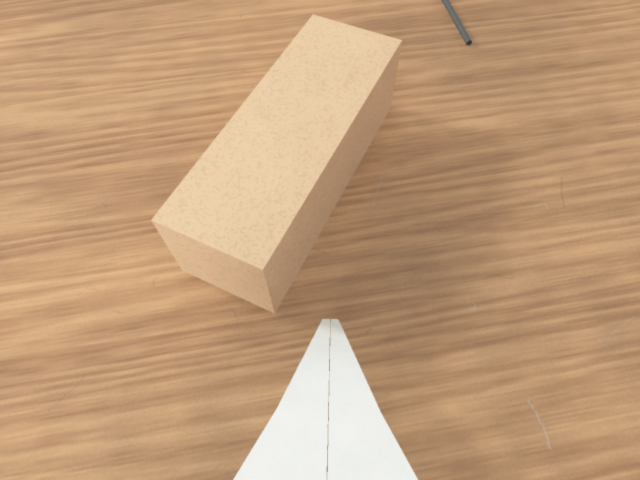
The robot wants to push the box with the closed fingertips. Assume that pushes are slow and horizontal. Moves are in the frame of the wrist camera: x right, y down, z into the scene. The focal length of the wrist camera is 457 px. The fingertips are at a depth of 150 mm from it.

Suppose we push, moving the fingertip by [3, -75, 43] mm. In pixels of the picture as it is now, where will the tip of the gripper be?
[334, 130]

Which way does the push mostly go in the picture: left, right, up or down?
up

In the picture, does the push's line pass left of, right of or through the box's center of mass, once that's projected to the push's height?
Right of it

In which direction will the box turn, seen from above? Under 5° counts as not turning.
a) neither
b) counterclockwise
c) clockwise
b
